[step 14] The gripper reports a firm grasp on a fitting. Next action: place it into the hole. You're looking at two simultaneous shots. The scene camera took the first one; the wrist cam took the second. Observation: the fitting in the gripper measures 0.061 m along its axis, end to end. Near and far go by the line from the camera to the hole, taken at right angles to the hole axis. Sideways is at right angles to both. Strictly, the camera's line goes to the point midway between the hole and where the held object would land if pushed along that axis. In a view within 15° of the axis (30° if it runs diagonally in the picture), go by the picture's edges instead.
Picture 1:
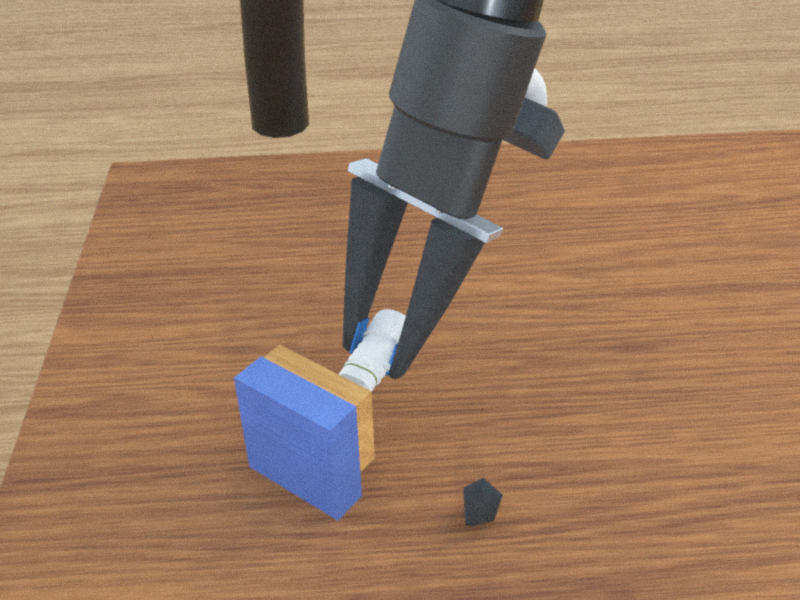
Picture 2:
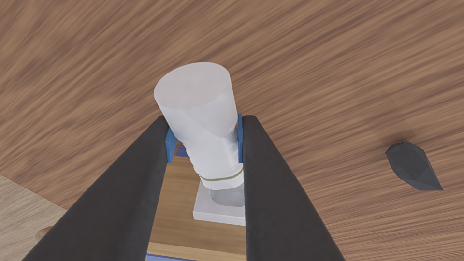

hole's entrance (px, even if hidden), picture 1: [344, 400]
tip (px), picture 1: [353, 385]
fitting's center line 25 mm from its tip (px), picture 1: [371, 360]
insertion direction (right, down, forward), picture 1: [-0.59, 0.51, -0.63]
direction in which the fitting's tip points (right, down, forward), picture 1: [-0.42, 0.57, -0.71]
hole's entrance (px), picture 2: [231, 192]
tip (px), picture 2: [224, 176]
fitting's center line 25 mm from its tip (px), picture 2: [213, 144]
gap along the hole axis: 14 mm
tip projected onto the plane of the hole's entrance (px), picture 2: [224, 191]
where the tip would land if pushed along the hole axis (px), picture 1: [339, 398]
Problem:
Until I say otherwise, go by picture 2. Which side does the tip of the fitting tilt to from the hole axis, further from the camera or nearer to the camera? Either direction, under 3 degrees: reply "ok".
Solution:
ok
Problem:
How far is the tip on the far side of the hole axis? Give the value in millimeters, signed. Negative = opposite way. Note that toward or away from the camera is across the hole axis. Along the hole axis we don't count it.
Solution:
0
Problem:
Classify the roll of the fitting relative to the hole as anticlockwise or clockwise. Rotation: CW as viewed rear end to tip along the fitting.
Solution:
anticlockwise
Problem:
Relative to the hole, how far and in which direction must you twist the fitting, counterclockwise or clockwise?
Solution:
Twist it 8° clockwise.
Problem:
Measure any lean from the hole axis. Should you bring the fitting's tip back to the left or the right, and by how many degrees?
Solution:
The left, 12°
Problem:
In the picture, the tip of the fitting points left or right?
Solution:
right
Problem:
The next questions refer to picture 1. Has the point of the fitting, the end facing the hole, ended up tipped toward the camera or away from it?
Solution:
Toward the camera
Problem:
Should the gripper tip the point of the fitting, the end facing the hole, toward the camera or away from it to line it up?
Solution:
Away from it
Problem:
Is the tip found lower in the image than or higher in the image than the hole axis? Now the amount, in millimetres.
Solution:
3 mm higher
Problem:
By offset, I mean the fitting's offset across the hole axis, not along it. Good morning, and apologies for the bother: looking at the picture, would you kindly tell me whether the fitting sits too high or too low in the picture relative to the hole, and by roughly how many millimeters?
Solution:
Too high, by 3 mm
